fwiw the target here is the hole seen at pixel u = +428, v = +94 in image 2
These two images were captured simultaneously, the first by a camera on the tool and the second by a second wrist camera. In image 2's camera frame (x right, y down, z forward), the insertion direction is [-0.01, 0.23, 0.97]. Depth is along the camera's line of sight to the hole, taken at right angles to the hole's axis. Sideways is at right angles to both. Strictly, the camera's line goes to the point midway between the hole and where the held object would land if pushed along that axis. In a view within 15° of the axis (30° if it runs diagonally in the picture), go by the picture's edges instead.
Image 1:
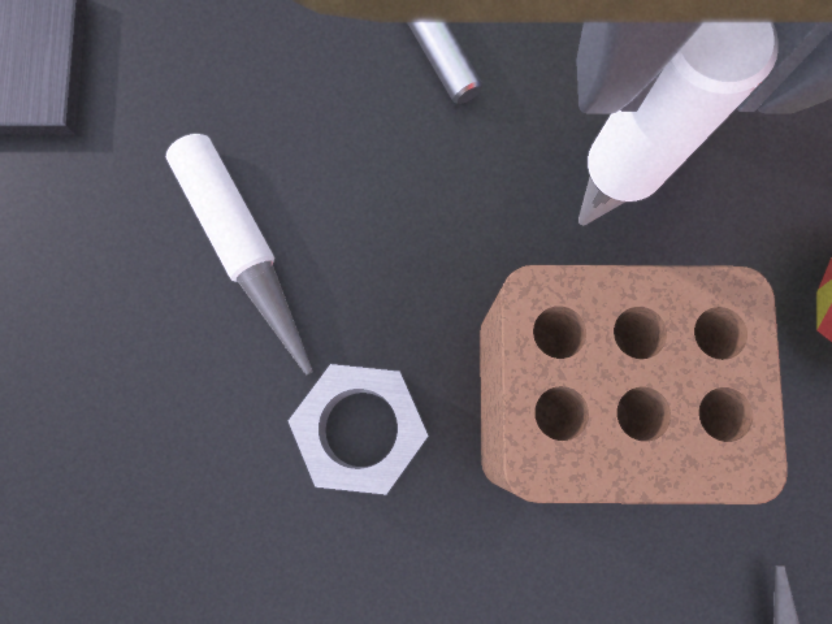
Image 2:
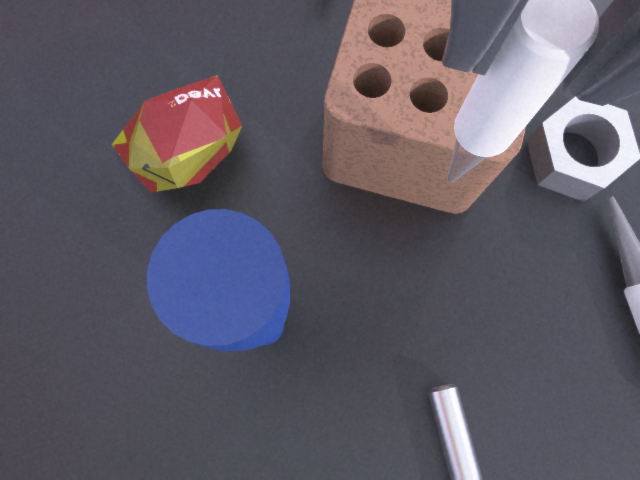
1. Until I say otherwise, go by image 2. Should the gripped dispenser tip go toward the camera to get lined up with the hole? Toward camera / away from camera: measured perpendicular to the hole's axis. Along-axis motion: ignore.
no
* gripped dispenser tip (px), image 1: x=583, y=220
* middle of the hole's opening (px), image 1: x=640, y=332
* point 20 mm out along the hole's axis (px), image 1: x=670, y=317
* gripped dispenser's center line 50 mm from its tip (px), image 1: x=655, y=127
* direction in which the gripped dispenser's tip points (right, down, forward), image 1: [-0.01, 0.17, 0.99]
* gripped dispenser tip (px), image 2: x=451, y=178
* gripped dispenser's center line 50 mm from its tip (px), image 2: x=505, y=96
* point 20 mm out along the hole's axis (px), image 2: x=443, y=59
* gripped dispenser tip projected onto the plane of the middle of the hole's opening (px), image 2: x=449, y=180
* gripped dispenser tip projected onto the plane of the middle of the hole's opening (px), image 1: x=581, y=222
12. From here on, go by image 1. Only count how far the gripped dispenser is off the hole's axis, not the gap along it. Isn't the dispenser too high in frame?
Yes
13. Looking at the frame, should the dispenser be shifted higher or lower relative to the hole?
Lower
